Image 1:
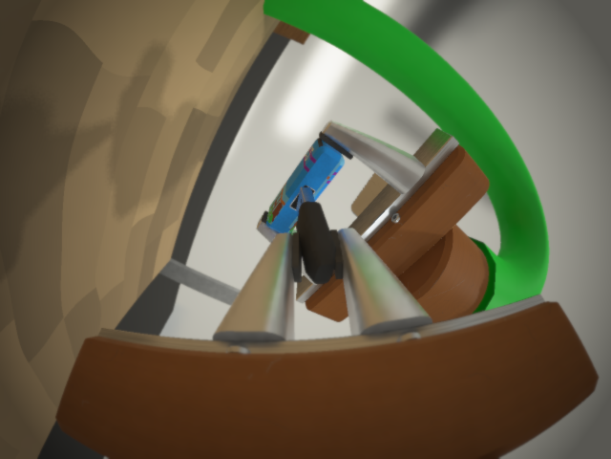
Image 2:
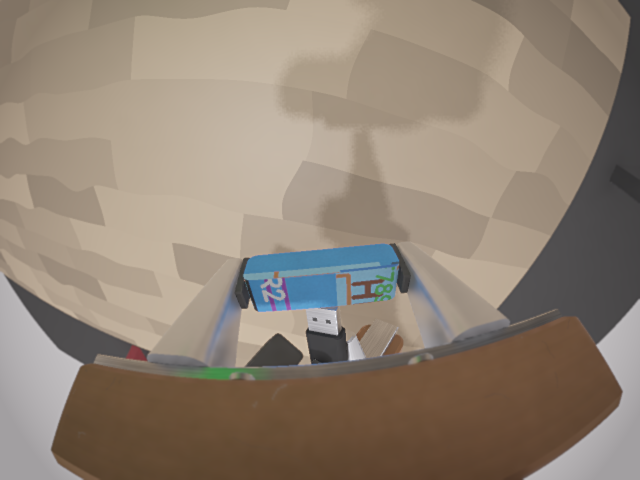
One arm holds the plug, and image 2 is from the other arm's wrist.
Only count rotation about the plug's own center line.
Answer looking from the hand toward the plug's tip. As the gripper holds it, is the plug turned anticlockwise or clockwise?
Clockwise

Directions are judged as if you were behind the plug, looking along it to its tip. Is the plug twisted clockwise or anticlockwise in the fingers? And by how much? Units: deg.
15 degrees clockwise
